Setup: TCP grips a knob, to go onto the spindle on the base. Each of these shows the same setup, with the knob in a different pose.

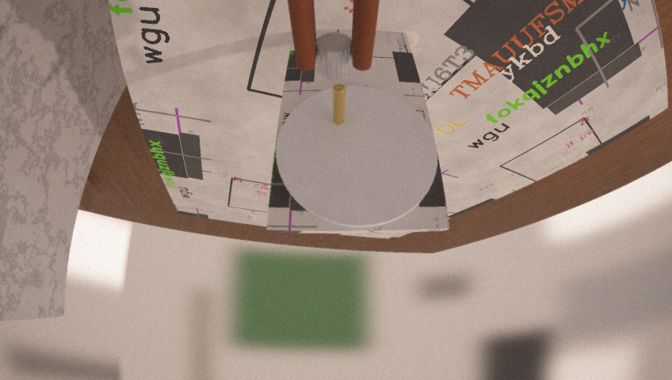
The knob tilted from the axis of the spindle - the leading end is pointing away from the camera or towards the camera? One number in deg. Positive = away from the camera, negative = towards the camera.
0
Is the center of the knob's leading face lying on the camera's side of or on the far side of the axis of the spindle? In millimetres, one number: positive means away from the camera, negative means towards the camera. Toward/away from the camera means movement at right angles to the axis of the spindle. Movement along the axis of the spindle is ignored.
0.1

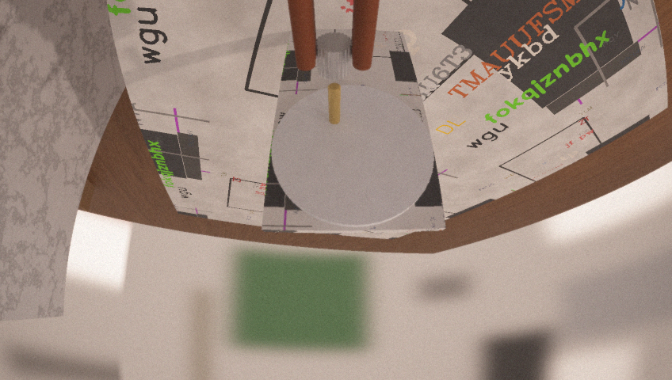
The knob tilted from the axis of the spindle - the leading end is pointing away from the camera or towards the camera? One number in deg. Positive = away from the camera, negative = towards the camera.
0
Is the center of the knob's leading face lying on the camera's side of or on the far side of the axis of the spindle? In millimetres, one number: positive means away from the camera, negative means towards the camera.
0.0

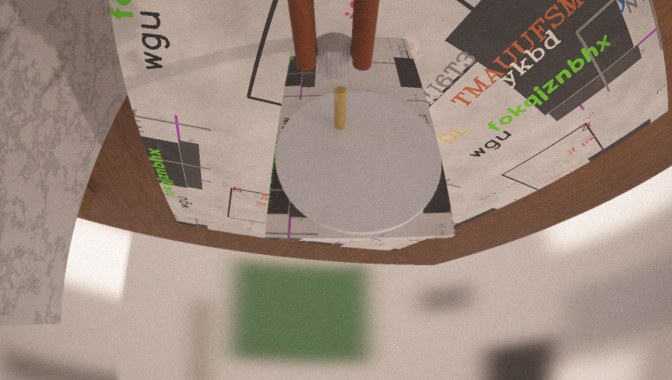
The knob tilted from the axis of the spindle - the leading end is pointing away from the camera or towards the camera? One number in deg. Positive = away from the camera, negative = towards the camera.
3
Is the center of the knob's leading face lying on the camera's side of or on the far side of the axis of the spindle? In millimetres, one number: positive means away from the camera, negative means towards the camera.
2.6

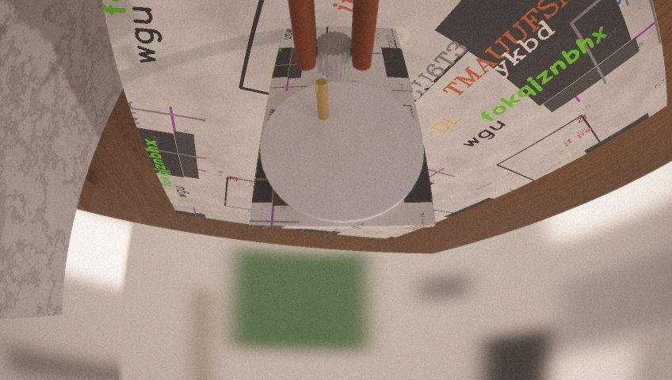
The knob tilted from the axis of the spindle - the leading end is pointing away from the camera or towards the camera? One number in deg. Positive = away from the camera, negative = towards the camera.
8
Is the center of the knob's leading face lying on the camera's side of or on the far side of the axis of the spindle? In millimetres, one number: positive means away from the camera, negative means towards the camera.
-0.7

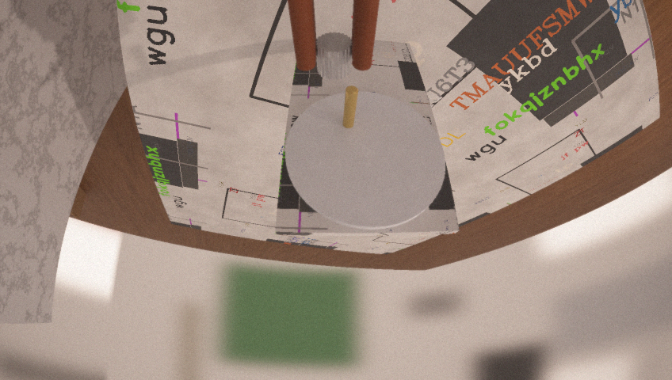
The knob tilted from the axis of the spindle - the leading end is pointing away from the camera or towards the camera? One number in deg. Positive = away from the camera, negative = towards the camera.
4
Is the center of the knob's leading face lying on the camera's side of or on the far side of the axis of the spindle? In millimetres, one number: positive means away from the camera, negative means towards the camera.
-1.6

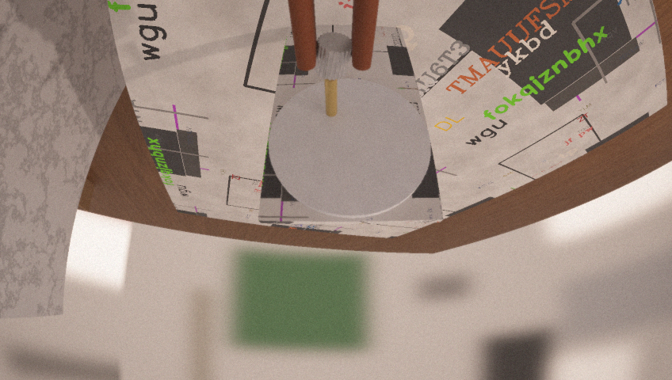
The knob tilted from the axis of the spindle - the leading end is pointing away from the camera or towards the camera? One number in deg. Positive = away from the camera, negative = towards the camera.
0
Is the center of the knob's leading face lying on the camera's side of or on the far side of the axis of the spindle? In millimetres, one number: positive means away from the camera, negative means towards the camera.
-3.8

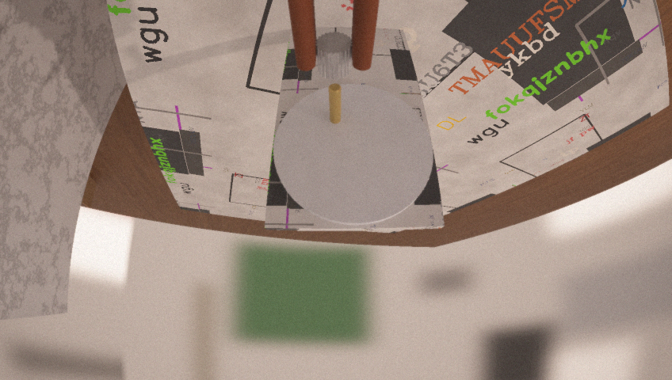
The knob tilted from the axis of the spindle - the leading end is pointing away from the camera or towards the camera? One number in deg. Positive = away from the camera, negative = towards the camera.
2
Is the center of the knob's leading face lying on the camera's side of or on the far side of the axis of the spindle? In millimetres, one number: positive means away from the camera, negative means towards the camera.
-0.1

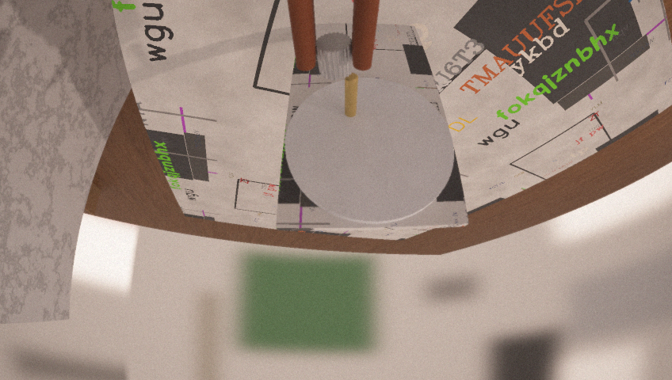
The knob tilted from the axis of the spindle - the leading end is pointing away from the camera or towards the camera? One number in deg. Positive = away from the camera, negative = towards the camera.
-1
